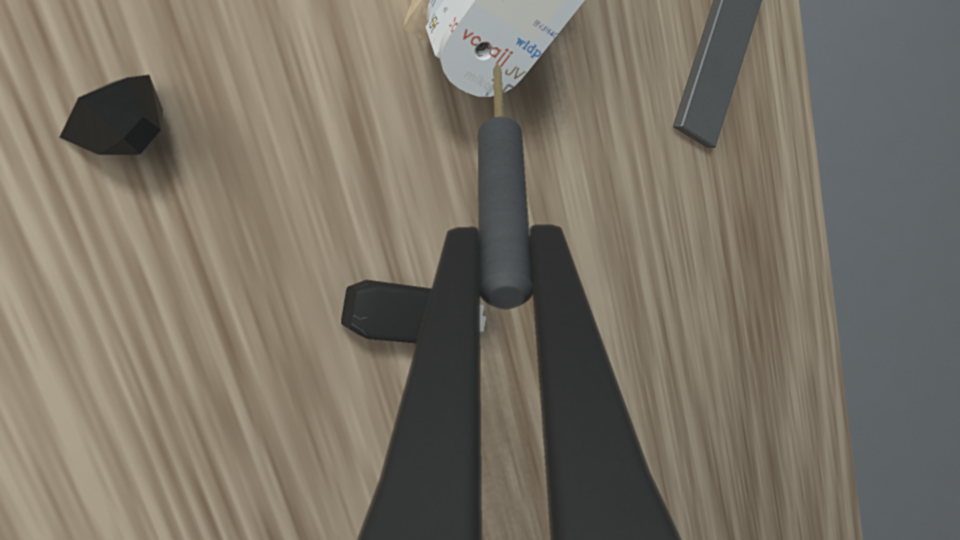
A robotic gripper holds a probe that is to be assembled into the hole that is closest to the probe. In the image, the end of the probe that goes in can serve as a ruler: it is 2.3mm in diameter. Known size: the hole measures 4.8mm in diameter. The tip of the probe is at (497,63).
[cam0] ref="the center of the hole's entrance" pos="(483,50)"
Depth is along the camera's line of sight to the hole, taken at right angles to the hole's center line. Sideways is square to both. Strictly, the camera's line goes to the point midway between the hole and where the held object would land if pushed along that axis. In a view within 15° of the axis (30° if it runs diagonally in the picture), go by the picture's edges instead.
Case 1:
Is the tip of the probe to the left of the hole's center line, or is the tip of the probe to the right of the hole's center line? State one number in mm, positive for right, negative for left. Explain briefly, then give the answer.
Leading end at (497,63), hole at (483,50)
Gap along the axis ≈ 6.4 mm
Pushed straight in, it lands at (492,51)
Its miss has a component of 7.2 px right
Scale that way ≈ 3.59 px/mm
Offset = 7.2 / 3.59 = 2.0 mm
Answer: +2.0

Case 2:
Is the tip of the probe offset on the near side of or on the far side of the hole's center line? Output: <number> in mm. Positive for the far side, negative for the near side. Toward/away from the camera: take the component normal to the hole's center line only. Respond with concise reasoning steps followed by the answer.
Leading end at (497,63), hole at (483,50)
Gap along the axis ≈ 6.4 mm
Pushed straight in, it lands at (492,51)
Its miss has a component of 3.9 px to the far side
Scale that way ≈ 3.12 px/mm
Offset = 3.9 / 3.12 = 1.2 mm
Answer: +1.2

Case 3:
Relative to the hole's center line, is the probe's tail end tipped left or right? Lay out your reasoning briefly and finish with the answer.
Leading end at (497,63)
50 mm back along its center line: (501,180)
If it were straight, that would be at (545,173)
The difference has a component of 42.4 px left
At about 4.34 px/mm, that's 42.4 / 4.34 = 9.8 mm
Its tail end leans asin(9.8 / 50) = 11° that way, so its leading end points right
Answer: Left

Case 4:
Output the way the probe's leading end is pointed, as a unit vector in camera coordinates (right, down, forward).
[-0.01, -0.72, 0.69]

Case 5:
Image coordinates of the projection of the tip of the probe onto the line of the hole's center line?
(488,62)
